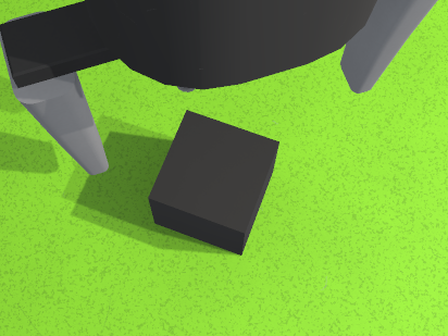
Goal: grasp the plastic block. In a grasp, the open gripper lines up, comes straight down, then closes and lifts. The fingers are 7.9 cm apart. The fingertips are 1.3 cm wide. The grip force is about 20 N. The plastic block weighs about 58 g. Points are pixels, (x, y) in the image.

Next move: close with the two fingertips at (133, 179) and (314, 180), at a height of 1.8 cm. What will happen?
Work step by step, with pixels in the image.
Way in: clear.
The fingers overlap it by 1.8 cm from their tips.
Width at the pads: 4.7 cm
Once gripped, the pads press on it about 20° from head-on.
Weight: about 58 g
Center of mass: (214, 184), 0.2 cm horizontally from the middle of where it's gripped
The pads can hold that.
Answer: It's held firmly, and lifts cleanly.
